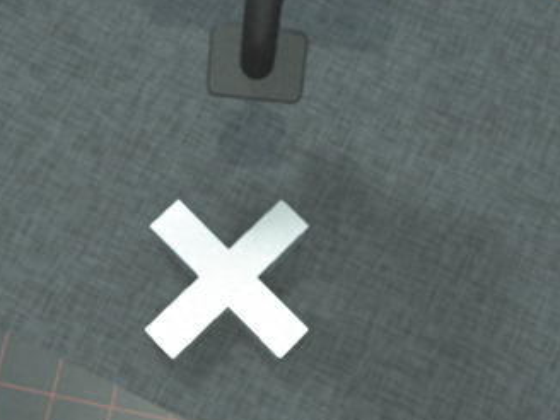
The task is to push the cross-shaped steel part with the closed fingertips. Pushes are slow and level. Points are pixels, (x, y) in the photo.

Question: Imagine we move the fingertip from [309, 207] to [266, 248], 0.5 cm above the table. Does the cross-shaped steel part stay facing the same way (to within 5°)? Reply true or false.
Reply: true
